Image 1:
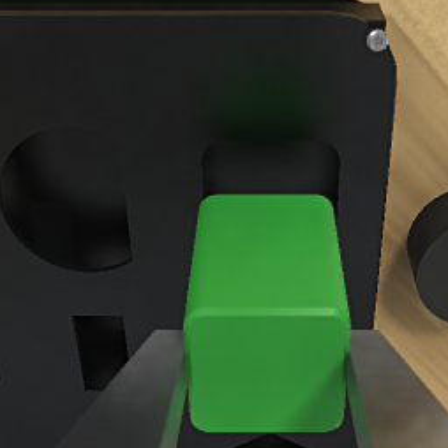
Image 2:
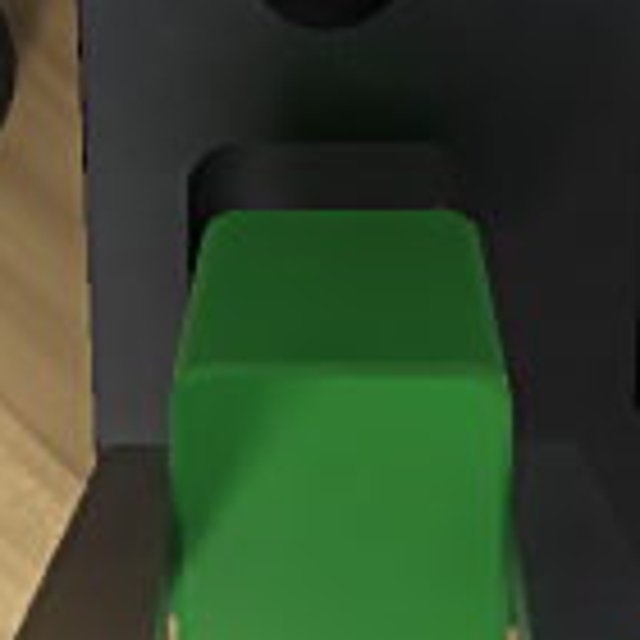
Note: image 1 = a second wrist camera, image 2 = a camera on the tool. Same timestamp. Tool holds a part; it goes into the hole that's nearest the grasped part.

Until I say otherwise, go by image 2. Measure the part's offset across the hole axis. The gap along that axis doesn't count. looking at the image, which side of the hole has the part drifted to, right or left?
right
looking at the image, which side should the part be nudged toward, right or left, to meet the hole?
left
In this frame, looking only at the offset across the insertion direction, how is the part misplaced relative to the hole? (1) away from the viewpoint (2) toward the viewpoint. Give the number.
2
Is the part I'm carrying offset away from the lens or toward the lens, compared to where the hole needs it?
It's offset toward the lens.
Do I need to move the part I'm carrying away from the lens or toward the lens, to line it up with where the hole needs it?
I need to move it away from the lens.
